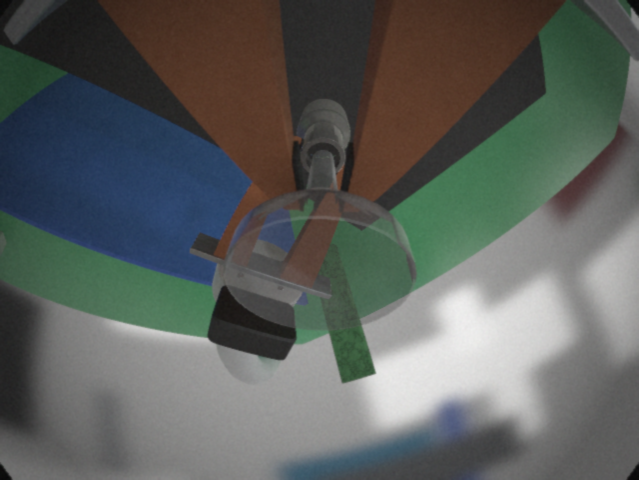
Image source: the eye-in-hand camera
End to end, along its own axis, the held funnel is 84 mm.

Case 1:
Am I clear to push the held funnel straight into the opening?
Yes. It's lined up and straight, so push it straight in.
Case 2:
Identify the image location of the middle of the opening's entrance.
(322, 158)
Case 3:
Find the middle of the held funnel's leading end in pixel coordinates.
(322, 159)
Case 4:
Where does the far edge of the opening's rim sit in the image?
(322, 173)
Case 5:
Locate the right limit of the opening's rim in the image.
(340, 159)
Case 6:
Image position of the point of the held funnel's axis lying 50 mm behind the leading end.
(321, 216)
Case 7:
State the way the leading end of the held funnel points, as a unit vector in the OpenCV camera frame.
[0.02, -0.71, 0.71]
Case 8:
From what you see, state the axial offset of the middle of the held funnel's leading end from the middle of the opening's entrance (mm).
1.2 mm
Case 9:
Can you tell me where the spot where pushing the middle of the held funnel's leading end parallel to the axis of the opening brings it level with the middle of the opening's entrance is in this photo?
(322, 158)
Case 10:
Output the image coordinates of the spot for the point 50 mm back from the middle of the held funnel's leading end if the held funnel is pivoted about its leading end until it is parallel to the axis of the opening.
(321, 216)
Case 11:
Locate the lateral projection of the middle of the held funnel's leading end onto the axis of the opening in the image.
(322, 159)
